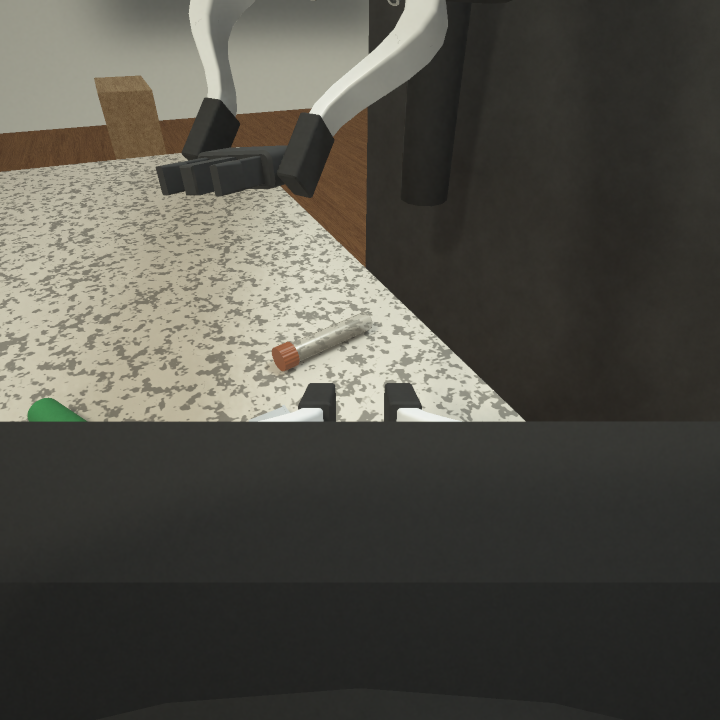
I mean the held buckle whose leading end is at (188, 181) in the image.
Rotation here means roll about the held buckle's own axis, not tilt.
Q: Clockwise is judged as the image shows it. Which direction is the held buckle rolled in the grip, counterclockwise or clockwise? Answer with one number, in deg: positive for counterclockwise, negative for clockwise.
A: 10
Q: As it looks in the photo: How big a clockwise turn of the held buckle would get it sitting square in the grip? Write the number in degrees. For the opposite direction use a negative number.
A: 10
